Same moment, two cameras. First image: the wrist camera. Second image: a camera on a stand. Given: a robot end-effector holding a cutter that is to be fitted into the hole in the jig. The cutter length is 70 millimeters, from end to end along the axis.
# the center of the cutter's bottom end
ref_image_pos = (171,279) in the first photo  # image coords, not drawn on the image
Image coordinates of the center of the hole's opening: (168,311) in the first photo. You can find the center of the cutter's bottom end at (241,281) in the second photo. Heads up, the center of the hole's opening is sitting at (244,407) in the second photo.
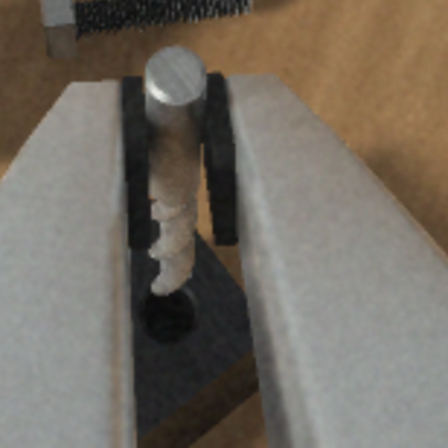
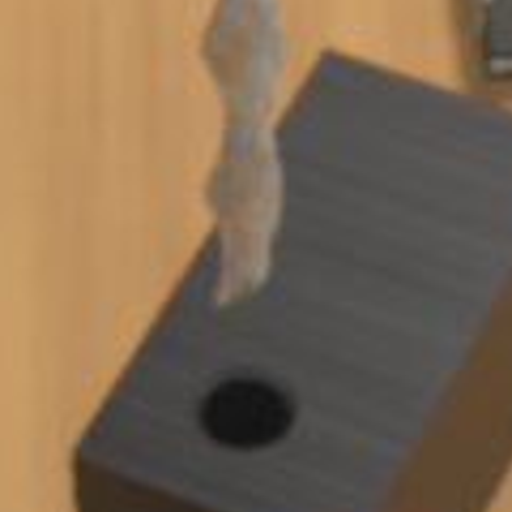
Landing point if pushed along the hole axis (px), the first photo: (170,312)
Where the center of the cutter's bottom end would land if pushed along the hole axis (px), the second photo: (242,408)
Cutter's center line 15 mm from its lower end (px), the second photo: (241,152)
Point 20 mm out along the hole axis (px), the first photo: (169,271)
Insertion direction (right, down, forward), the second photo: [0.03, 0.53, 0.85]
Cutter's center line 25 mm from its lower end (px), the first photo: (172,220)
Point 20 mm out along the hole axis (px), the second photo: (244,250)
